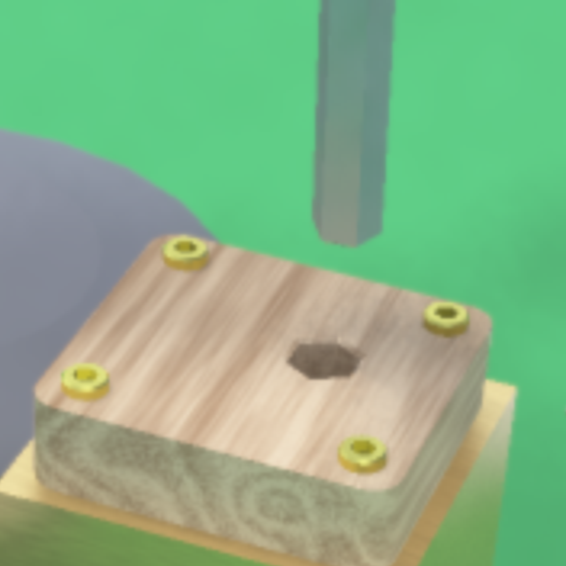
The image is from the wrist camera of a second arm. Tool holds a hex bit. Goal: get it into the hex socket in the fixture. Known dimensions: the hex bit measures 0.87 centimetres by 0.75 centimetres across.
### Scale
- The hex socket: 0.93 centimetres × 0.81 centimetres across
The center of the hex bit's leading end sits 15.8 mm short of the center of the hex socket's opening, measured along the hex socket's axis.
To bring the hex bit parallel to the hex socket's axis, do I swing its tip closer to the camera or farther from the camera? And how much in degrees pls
closer, 6°
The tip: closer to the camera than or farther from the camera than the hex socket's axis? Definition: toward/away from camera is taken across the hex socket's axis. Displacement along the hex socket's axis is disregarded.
farther
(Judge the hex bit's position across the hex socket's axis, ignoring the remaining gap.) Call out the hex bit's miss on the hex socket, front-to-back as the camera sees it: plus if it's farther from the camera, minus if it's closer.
+3.8 mm
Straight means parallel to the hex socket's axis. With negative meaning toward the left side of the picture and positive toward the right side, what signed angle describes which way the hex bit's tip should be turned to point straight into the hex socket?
-2°
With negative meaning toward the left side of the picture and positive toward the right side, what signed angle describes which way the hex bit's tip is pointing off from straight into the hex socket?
+2°
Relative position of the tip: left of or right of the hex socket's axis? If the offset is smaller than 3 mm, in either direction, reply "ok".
ok
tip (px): [346, 229]
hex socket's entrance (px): [324, 357]
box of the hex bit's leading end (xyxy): [317, 211, 376, 247]
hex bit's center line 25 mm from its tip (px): [355, 48]
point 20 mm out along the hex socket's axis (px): [335, 213]
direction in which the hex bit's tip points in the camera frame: [-0.06, 0.69, 0.72]
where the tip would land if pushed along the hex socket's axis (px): [337, 341]
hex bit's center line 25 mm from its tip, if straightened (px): [362, 36]
